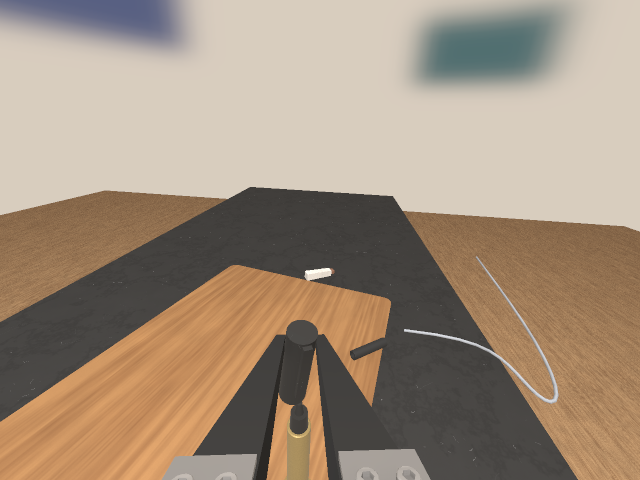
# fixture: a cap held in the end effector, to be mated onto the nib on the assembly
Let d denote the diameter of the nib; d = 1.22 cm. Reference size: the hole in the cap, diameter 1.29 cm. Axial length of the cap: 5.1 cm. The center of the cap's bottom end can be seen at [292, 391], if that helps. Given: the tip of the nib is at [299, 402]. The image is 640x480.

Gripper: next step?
Tilt the cap's back end 6 deg to the left and 7 deg away from the viewer, pivoting on its bottom. Shift the cap 4.4 mm to the right and 0.7 mm away from the viewer. Then slide it straight on.
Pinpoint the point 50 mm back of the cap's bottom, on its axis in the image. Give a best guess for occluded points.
[302, 333]
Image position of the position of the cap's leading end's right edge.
[305, 391]
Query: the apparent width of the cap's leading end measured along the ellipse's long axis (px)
27 px
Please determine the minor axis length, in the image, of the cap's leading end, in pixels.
26 px
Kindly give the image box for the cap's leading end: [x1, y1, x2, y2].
[278, 378, 305, 405]
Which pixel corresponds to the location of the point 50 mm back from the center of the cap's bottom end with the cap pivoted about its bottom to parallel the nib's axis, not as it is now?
[292, 324]
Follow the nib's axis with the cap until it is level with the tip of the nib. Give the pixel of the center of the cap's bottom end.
[292, 404]
